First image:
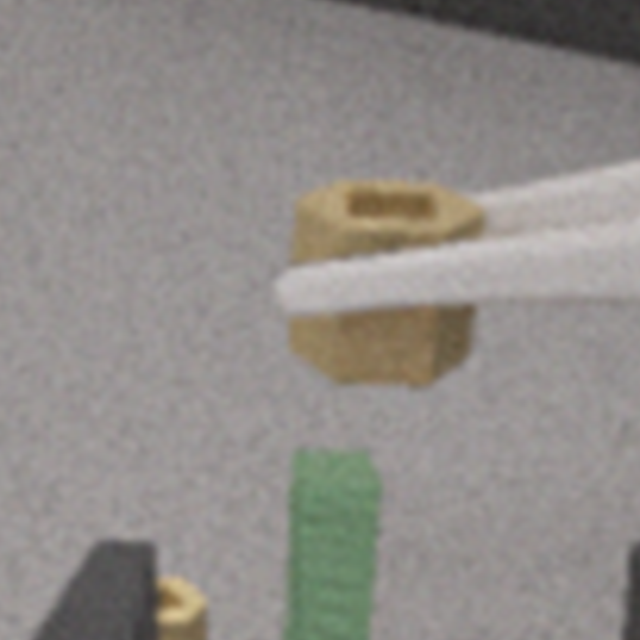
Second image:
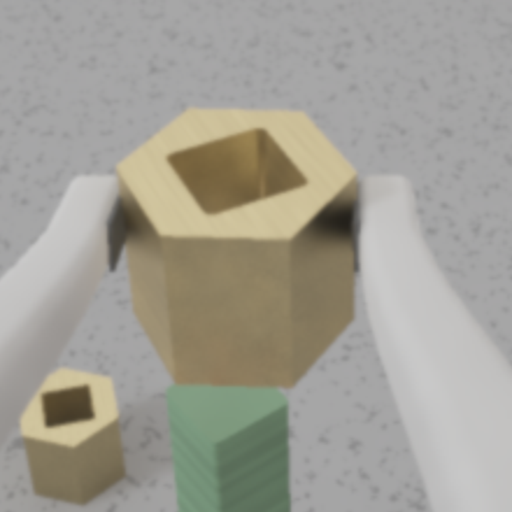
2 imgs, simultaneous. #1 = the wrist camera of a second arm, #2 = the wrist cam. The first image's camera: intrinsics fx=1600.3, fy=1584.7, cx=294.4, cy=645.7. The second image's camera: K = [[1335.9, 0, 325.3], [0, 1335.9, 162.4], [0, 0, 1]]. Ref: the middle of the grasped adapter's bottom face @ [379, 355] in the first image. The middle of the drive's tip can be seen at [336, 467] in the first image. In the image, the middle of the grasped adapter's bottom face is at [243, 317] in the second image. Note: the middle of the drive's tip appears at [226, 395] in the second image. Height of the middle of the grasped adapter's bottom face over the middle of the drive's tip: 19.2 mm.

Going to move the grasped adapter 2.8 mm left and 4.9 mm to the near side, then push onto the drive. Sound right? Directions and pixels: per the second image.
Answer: Not yet. That move goes the wrong way. Roll the grasped adapter 10° counterclockwise, as seen from its top. Shift the grasped adapter 2.8 mm left and 4.9 mm to the far side. Then push it straight on.
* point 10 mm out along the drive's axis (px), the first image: [339, 410]
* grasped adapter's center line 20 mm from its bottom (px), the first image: [389, 228]
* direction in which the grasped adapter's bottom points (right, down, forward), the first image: [-0.04, 0.84, 0.54]
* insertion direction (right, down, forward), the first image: [-0.04, 0.84, 0.54]
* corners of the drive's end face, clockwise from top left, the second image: [163, 389], [238, 349], [290, 401], [214, 445]
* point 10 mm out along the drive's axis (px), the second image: [223, 343]
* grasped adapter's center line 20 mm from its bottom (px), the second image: [237, 193]
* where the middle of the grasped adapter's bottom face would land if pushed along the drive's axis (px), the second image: [248, 420]
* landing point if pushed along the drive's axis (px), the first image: [371, 466]
